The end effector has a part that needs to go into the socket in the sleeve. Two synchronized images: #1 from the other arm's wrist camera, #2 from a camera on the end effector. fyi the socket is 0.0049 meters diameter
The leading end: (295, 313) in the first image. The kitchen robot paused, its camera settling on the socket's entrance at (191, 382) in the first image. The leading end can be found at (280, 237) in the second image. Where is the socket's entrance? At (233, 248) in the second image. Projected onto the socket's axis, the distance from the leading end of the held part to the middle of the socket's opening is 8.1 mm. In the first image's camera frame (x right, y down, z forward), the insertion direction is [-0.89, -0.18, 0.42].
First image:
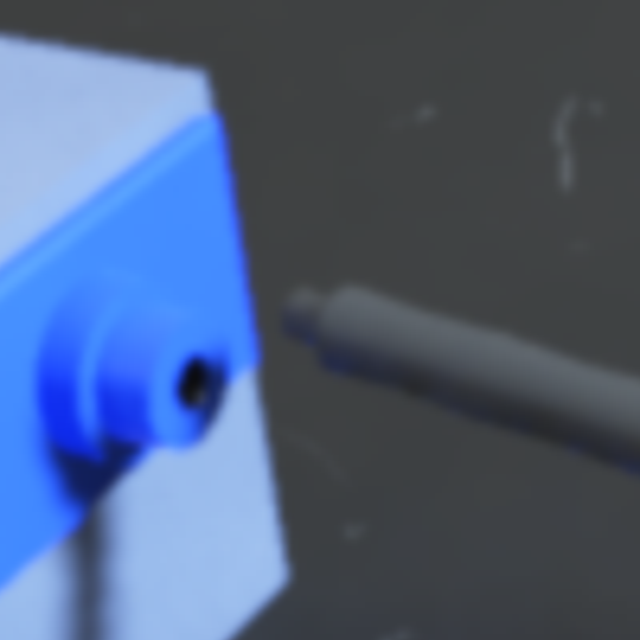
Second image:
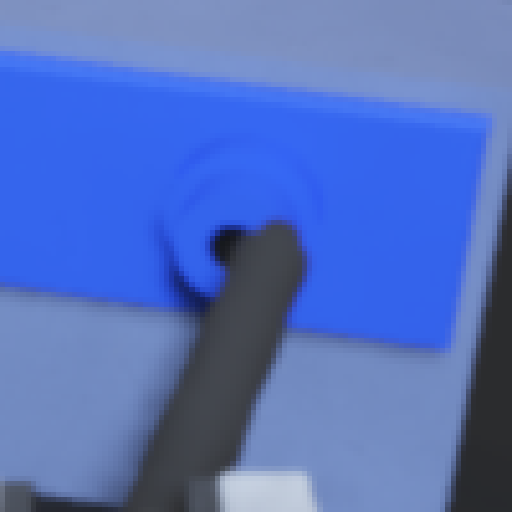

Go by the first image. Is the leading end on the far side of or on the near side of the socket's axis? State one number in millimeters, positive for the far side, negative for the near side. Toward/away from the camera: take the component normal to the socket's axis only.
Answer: 0.6
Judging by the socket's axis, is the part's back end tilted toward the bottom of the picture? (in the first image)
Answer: yes
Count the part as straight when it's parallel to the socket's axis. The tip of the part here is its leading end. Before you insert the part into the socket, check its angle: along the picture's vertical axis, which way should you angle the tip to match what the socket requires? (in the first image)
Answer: Down
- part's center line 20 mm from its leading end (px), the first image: (493, 379)
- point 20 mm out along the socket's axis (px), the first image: (392, 428)
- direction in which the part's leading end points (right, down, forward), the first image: [-0.86, -0.27, 0.44]
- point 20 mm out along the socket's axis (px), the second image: (204, 341)
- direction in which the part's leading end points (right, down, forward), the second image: [0.27, -0.53, 0.80]
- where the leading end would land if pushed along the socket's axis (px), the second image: (290, 202)
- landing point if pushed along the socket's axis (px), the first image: (214, 296)
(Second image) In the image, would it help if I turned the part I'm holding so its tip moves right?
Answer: No
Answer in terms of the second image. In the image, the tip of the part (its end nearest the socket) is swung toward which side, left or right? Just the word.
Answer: right
